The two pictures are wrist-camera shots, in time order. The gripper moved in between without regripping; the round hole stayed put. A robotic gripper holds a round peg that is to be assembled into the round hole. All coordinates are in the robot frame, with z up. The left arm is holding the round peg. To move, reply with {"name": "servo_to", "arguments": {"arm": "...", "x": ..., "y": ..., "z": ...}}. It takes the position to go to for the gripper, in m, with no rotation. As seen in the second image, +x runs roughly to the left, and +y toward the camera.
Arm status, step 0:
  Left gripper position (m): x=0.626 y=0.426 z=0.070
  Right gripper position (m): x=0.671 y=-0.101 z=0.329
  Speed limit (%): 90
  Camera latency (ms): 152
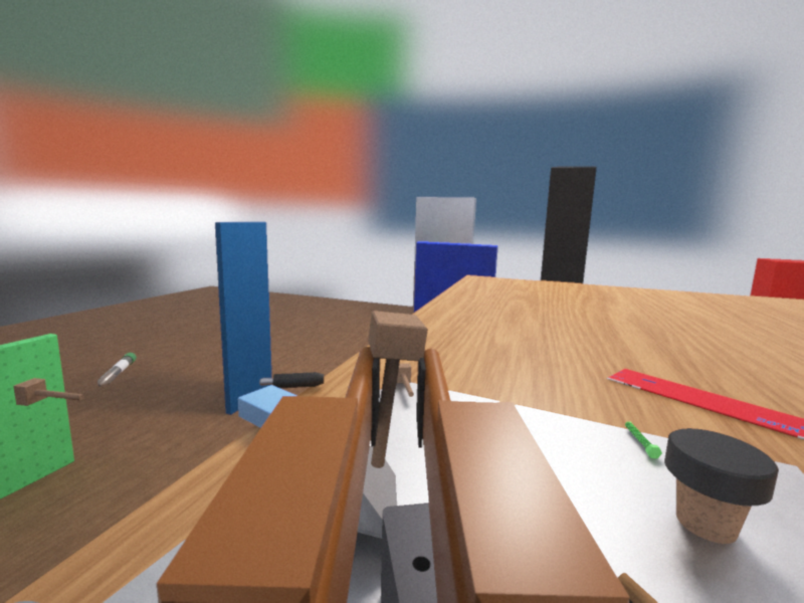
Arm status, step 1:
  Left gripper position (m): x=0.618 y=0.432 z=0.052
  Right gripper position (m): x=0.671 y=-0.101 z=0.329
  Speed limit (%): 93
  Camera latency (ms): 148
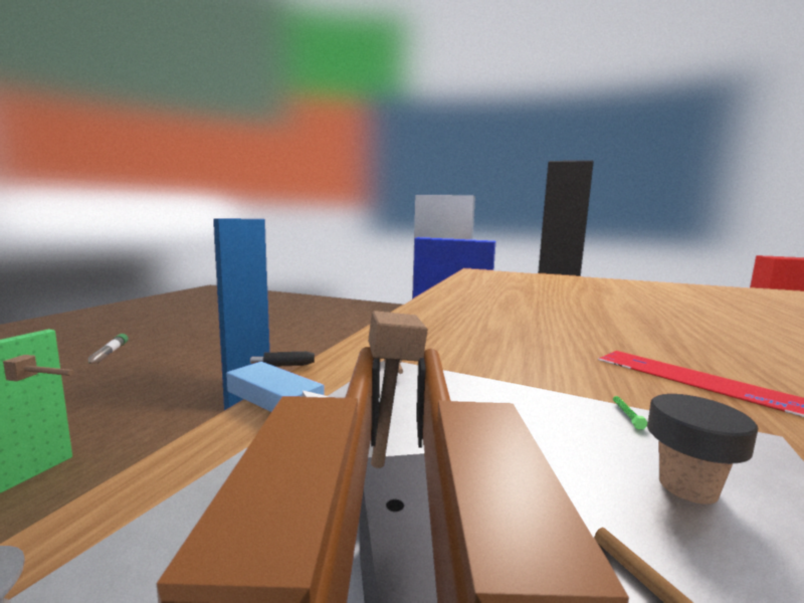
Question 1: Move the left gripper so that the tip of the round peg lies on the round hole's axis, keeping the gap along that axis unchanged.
{"name": "servo_to", "arguments": {"arm": "left", "x": 0.613, "y": 0.440, "z": 0.052}}
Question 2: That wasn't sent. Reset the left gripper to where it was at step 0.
{"name": "servo_to", "arguments": {"arm": "left", "x": 0.626, "y": 0.426, "z": 0.070}}
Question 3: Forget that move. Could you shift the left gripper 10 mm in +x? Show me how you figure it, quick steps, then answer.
Now at x=0.618 y=0.432 z=0.052
Move by x=0.010 y=0.000 z=0.000
x: 0.618 + 0.010 = 0.628
y: 0.432 + 0.000 = 0.432
z: 0.052 + 0.000 = 0.052
So: {"name": "servo_to", "arguments": {"arm": "left", "x": 0.628, "y": 0.432, "z": 0.052}}
